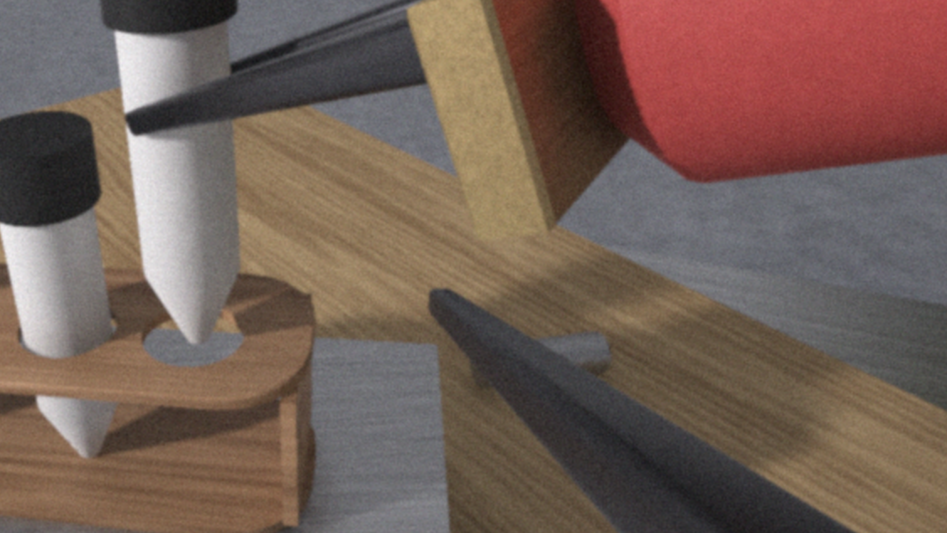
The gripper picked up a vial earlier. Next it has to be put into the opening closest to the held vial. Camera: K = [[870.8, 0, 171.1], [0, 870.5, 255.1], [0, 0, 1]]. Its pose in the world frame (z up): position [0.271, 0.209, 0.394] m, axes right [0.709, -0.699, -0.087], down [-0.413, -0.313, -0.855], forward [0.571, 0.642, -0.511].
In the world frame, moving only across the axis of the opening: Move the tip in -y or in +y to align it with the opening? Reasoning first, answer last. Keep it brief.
Move right ≈ -1.1 mm, along [0.73, -0.68, 0.00]
Move away from the camera ≈ 1.2 mm, along [0.68, 0.73, 0.00]
y: -1.1 × -0.68 + 1.2 × 0.73 = 1.6 mm
So: +y

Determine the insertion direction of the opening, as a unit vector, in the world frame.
[0.00, 0.00, -1.00]

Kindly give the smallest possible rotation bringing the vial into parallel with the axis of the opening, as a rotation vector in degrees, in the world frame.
[0, 0, 0]

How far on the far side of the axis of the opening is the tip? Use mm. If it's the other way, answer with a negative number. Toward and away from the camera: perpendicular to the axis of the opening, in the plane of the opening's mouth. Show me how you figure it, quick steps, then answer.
Tip at (198, 336), opening at (192, 334)
Gap along the axis ≈ 0.2 mm
Pushed straight in, it lands at (198, 337)
Its miss has a component of 3.4 px toward the camera
Scale that way ≈ 2.85 px/mm
Offset = 3.4 / 2.85 = 1.2 mm
So: -1.2

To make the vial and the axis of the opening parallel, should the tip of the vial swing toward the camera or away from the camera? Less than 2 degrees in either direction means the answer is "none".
none

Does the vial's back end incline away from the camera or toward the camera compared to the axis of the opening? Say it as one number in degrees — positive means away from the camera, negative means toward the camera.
0

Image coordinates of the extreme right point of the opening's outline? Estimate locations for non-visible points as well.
(244, 330)

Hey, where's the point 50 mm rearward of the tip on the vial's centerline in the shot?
(178, 110)

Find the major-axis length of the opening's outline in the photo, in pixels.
103 px

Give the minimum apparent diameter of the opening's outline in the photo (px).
61 px

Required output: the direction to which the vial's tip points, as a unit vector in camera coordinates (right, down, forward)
[0.09, 0.86, 0.51]

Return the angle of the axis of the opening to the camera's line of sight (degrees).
54 degrees

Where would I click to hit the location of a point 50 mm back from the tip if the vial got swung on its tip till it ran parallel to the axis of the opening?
(178, 110)
